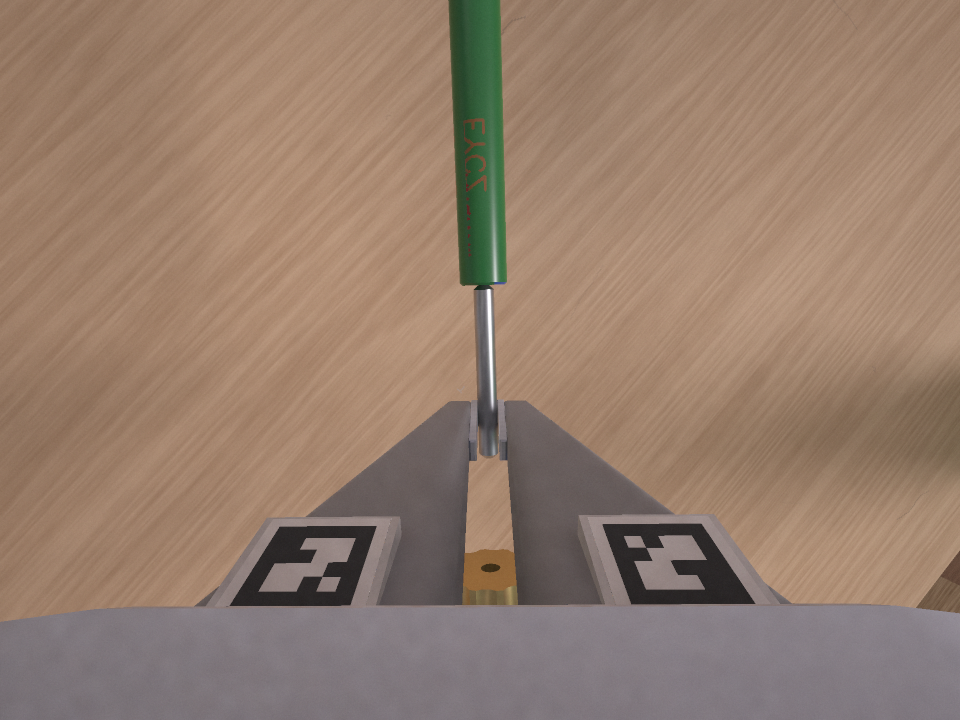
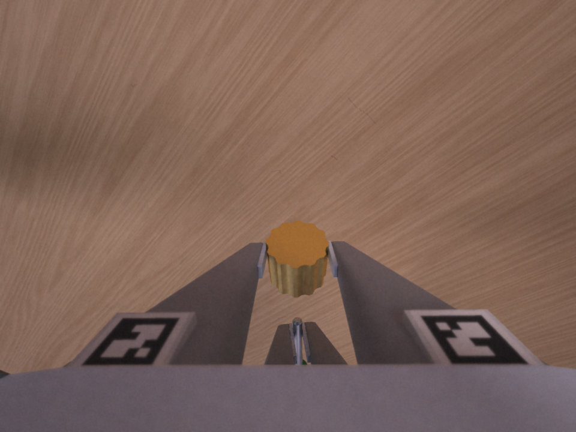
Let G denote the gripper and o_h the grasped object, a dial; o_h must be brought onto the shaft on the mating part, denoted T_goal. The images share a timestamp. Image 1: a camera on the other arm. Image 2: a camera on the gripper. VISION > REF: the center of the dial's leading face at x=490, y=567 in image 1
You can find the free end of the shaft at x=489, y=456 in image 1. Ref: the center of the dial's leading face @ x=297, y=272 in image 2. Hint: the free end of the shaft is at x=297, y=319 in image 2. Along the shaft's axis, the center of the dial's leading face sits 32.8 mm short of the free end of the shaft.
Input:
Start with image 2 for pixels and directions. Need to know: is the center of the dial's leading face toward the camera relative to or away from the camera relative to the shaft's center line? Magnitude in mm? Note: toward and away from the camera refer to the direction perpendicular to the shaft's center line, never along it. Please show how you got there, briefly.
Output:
Image 2: leading end at x=297, y=272, shaft at x=297, y=319
Image 1: leading end at x=490, y=567, shaft at x=489, y=456
Let g be the gap along the axis, d the offset away from image 2's camera, and s the offset to the right in image 2
s ≈ 0.5 mm
In image 2 it looks 20.8 mm out along the axis: 0.61 g + 0.8 d = 20.8
In image 1 it looks 30.2 mm out along the axis: 0.93 g - 0.36 d + 0.04 s = 30.2
Solving: g = 32.8 mm, d = 1.0 mm
Answer: away, 1.0 mm

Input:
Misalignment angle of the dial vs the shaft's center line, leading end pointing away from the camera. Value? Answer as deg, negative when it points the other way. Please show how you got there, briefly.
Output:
Leading end at x=297, y=272
20 mm back along its center line: x=297, y=243
If it were straight, that would be at x=296, y=238
The difference has a component of 5.0 px toward the camera
At about 1.42 px/mm, that's 5.0 / 1.42 = 3.5 mm
Its tail end leans asin(3.5 / 20) = 10° that way, so its leading end points away from the camera
Answer: 10

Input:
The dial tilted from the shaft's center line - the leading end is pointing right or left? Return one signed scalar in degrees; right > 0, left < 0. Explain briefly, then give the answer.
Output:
Leading end at x=297, y=272
20 mm back along its center line: x=297, y=243
If it were straight, that would be at x=296, y=238
The difference has a component of 0.4 px right
At about 2.35 px/mm, that's 0.4 / 2.35 = 0.2 mm
Its tail end leans asin(0.2 / 20) = 1° that way, so its leading end points left
Answer: -1

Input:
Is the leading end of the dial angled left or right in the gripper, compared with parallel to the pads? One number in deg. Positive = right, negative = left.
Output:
-1
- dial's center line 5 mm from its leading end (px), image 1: x=491, y=586
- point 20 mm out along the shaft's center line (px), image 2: x=296, y=293
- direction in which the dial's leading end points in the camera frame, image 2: [0.03, 0.74, 0.67]
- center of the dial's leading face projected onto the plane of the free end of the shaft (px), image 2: x=298, y=317
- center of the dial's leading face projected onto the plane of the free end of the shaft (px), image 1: x=486, y=455
